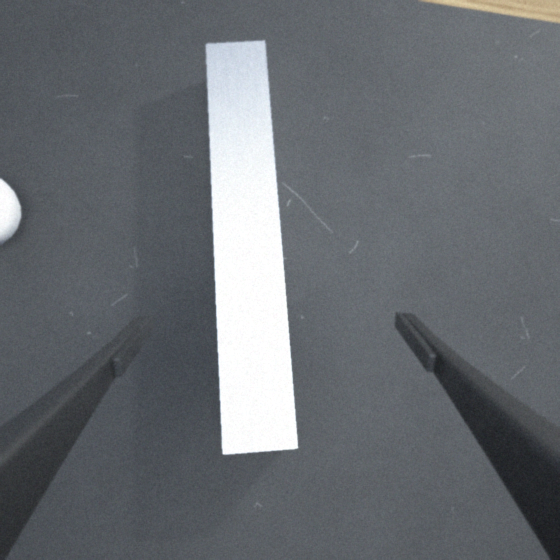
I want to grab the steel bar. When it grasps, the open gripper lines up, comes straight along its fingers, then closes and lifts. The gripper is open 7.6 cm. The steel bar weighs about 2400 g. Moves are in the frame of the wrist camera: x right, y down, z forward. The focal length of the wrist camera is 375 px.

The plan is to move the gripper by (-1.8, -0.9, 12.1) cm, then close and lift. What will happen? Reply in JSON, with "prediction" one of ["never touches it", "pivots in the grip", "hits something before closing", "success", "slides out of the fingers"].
{"prediction": "pivots in the grip"}

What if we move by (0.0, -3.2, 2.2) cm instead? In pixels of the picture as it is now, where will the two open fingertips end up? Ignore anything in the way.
(174, 228) and (376, 226)

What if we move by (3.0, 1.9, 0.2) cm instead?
(249, 379) and (485, 376)

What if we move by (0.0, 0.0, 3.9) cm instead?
(185, 311) and (366, 309)

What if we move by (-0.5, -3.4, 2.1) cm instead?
(159, 222) and (363, 221)
